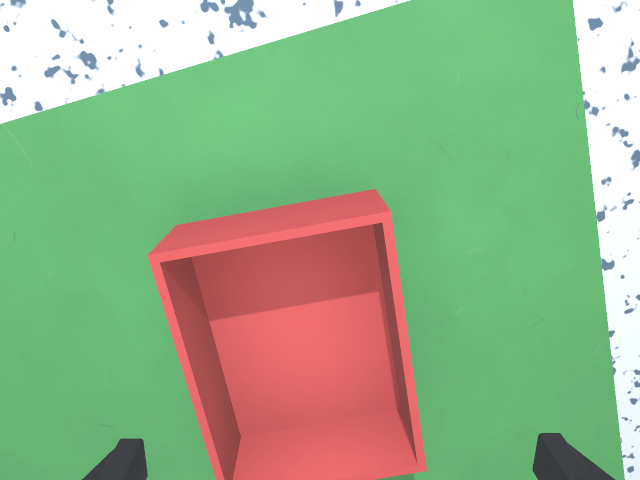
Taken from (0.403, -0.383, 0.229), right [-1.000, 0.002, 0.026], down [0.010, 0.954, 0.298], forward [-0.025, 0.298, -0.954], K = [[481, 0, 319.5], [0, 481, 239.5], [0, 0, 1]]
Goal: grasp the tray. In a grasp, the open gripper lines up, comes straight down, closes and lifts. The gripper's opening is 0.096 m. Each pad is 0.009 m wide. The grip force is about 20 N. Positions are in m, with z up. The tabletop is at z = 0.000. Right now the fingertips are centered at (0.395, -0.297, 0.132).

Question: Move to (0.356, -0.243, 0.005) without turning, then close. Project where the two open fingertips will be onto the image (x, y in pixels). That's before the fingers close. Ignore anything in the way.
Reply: (306, 366) and (485, 364)

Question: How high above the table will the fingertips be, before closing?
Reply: 0.005 m

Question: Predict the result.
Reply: It's held firmly, and lifts cleanly.
